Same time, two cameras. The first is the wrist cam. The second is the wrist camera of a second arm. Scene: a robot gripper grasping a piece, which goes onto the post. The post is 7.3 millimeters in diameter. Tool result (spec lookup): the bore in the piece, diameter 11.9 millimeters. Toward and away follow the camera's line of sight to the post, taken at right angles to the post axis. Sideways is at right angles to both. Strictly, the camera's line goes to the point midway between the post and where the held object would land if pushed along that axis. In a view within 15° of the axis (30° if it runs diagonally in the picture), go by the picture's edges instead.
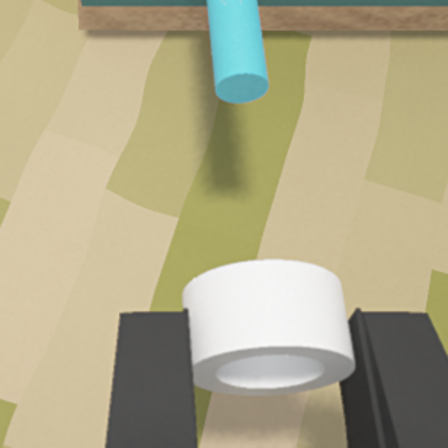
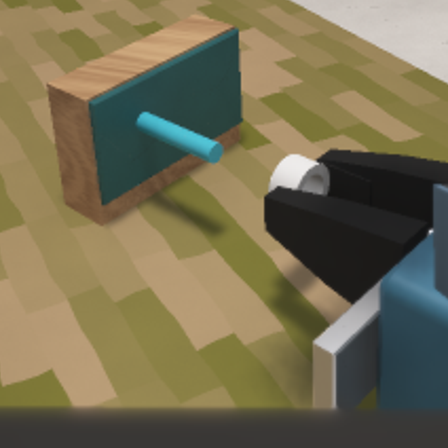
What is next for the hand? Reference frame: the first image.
Move the piece 2 mm away from the viewer. Then slide it straight on.
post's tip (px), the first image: (242, 88)
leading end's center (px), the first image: (260, 290)
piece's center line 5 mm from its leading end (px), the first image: (265, 332)
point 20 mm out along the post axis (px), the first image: (257, 220)
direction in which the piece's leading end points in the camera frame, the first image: [0.00, -0.83, 0.56]
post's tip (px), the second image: (215, 153)
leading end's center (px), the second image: (286, 181)
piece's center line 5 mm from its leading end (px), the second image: (299, 187)
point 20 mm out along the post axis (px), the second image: (262, 174)
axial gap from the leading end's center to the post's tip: 30 mm
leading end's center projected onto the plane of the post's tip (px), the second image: (213, 149)
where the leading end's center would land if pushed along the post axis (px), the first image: (236, 79)
